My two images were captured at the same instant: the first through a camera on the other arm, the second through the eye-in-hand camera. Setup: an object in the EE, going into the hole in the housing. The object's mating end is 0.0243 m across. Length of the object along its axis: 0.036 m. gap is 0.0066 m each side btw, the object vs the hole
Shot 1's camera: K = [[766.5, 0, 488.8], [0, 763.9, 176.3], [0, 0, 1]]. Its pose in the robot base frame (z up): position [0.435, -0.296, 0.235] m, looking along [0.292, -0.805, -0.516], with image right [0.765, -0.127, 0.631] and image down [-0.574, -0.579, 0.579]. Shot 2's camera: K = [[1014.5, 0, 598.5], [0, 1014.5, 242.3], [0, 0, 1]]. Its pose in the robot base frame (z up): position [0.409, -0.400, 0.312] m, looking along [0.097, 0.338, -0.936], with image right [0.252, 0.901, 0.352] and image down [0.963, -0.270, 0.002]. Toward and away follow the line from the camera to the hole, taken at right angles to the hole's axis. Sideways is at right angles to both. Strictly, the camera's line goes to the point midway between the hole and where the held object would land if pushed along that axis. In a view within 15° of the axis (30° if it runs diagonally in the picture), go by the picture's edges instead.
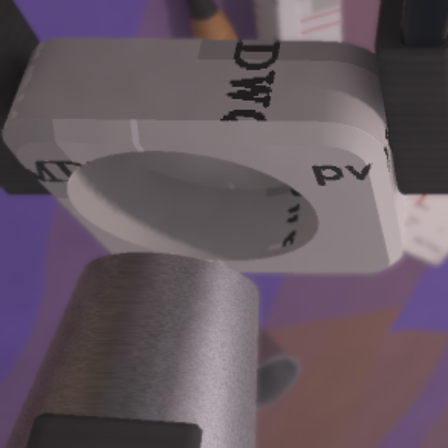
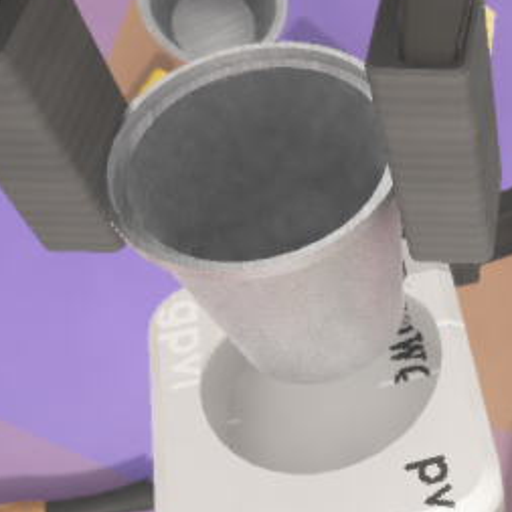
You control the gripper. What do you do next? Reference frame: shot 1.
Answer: It's lined up and straight, so slide it straight in.
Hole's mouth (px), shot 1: (198, 213)
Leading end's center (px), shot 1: (173, 285)
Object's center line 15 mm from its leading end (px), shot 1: (150, 388)
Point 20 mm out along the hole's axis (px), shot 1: (171, 335)
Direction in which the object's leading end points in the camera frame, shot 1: [0.00, -0.87, 0.49]
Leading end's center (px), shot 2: (321, 311)
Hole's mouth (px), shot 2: (322, 362)
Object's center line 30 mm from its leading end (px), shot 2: (269, 181)
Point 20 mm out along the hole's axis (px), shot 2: (292, 292)
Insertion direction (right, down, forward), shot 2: [-0.01, 0.59, 0.81]
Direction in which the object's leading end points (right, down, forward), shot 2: [-0.01, 0.59, 0.81]
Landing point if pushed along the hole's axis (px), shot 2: (338, 356)
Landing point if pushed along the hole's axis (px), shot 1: (191, 205)
